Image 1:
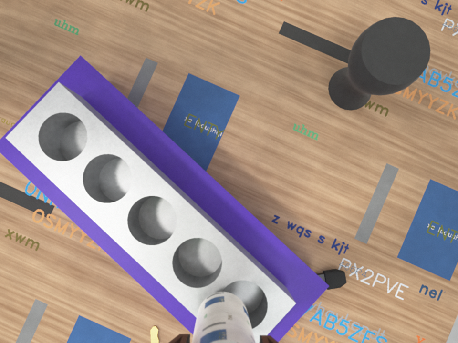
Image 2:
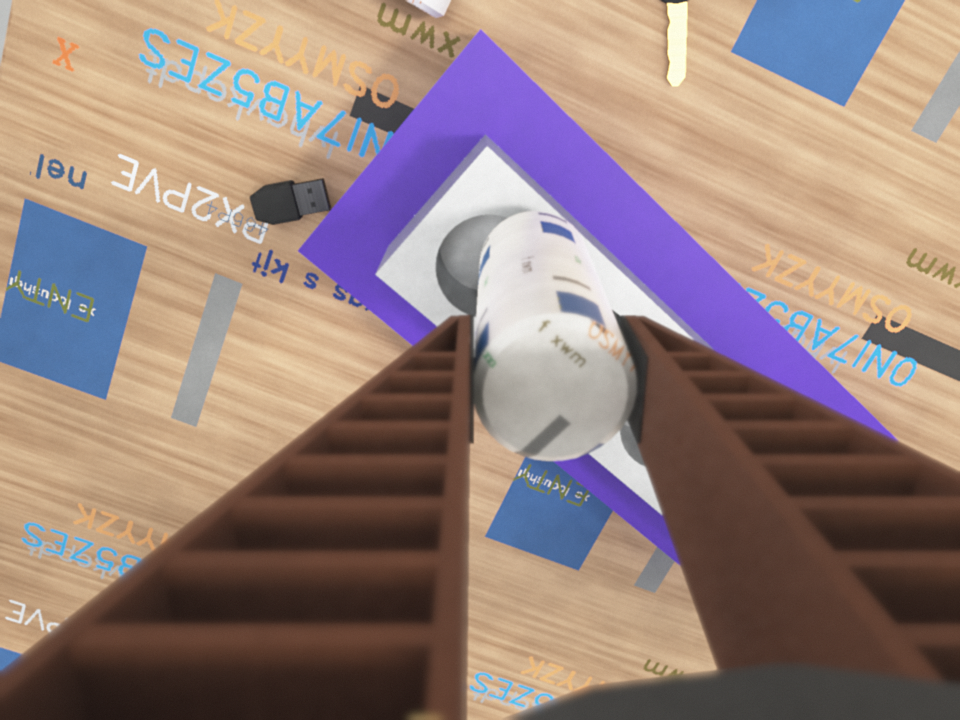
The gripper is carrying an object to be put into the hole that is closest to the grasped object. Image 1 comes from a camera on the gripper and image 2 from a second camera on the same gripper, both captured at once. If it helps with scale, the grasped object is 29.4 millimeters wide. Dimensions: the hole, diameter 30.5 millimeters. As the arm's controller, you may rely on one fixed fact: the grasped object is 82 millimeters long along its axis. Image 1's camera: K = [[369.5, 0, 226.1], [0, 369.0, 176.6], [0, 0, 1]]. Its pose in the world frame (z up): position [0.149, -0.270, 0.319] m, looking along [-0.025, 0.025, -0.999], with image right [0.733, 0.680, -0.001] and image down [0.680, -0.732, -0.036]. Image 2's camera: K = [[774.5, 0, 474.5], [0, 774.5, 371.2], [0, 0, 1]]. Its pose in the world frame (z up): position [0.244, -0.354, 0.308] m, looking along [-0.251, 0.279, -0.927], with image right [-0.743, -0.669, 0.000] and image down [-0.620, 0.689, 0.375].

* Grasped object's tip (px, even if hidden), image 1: [222, 316]
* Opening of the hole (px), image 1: [242, 305]
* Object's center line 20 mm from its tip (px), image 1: [222, 327]
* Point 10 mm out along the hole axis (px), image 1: [243, 310]
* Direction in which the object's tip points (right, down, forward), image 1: [-0.02, 0.08, 1.00]
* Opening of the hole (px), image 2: [488, 267]
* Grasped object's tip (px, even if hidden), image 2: [533, 262]
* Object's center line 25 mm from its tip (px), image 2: [538, 292]
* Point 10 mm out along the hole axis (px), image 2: [489, 277]
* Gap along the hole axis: 9 mm
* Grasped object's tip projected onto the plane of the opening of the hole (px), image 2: [531, 254]
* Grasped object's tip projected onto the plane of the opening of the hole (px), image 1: [222, 311]
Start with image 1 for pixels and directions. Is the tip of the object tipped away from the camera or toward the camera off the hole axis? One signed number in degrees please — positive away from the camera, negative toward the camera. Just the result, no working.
+2
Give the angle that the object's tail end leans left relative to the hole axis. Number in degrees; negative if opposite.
-1
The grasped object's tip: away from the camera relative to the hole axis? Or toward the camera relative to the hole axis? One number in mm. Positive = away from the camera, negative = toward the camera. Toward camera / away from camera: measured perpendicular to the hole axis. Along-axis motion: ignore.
+3
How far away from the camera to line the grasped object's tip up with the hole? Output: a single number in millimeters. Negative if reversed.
-3
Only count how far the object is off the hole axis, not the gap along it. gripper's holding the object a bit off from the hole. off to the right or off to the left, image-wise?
to the left
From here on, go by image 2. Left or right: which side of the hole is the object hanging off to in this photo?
right
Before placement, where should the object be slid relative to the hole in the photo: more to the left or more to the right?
It should be slid more to the left.
